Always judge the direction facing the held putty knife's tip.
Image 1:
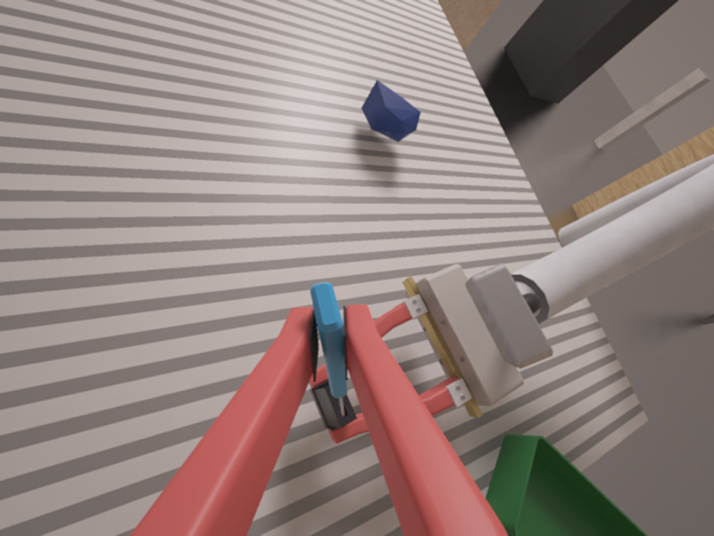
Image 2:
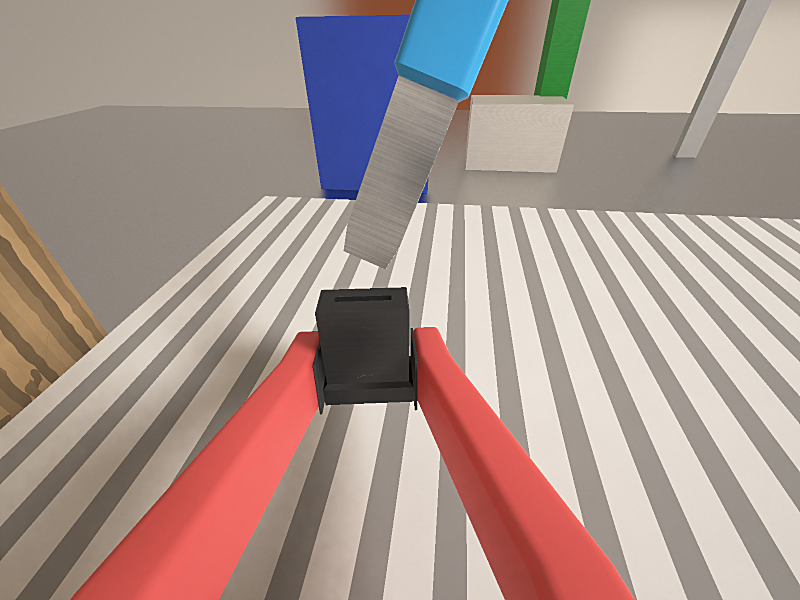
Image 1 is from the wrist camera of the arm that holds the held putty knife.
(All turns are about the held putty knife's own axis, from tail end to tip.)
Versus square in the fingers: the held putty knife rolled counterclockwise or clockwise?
Clockwise
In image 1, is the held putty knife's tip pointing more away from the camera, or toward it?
Away
